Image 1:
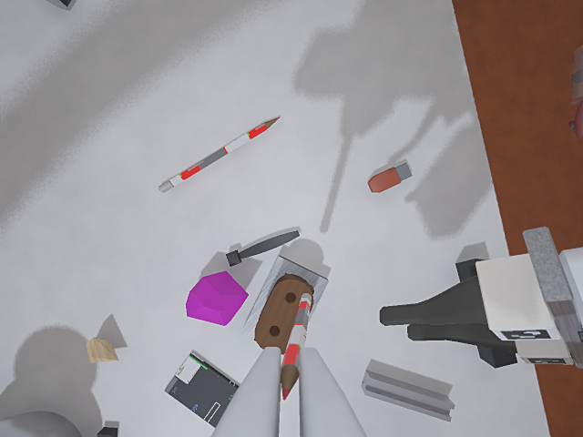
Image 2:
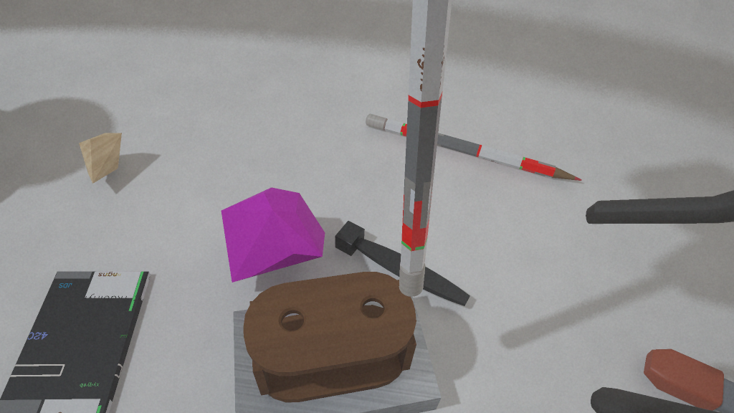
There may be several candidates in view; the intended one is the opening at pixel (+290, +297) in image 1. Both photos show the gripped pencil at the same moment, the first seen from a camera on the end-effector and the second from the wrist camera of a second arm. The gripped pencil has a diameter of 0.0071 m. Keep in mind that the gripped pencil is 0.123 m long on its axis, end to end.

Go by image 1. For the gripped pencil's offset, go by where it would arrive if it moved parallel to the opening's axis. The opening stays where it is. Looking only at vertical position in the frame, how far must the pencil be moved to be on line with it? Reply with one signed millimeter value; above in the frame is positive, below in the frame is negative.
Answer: -5 mm
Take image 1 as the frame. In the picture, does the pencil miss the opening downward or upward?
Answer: It misses upward in the picture.
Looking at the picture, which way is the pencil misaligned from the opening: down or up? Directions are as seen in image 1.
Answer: Up
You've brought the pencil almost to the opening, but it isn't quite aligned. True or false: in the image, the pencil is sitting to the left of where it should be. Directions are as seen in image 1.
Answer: False
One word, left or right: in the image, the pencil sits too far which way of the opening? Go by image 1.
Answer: right
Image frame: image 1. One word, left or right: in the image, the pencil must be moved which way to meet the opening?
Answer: left
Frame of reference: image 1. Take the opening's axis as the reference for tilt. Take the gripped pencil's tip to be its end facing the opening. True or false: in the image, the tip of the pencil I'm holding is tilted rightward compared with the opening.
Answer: True
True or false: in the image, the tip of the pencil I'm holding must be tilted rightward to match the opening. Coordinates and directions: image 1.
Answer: False
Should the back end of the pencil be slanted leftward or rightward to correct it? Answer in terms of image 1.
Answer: It should be slanted rightward.
